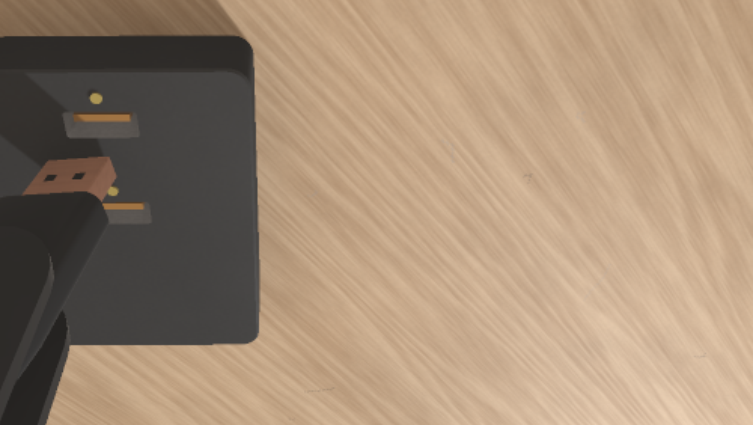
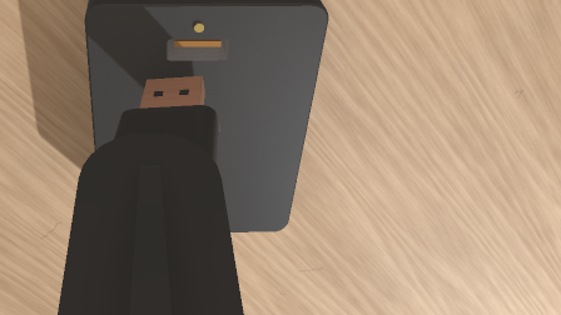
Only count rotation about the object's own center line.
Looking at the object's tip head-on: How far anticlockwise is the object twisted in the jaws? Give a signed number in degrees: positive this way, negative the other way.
-10.1
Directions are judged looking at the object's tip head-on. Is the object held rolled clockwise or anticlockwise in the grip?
Clockwise
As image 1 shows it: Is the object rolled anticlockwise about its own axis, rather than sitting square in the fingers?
Yes
